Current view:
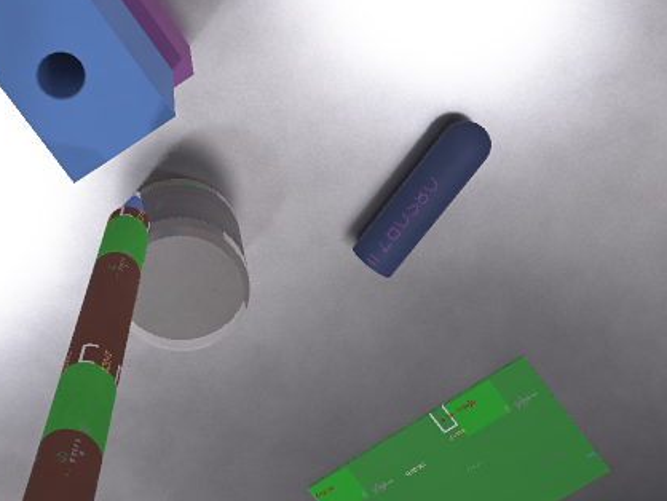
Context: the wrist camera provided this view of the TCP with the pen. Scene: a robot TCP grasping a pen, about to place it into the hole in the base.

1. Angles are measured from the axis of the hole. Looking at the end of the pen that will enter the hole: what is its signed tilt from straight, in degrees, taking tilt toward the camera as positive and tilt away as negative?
4°
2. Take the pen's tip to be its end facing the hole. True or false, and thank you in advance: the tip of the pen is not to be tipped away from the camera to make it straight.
False
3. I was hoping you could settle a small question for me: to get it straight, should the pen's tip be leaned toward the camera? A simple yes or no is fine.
No
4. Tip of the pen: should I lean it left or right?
Left.
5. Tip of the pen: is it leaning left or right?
Right.
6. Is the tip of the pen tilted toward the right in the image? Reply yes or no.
yes
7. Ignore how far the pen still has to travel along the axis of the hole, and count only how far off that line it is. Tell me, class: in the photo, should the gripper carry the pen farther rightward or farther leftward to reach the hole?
It should carry it farther leftward.
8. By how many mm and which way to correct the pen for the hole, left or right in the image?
22 mm left
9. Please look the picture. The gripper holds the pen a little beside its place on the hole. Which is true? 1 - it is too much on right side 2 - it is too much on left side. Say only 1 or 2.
1
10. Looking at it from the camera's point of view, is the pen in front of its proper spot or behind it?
behind
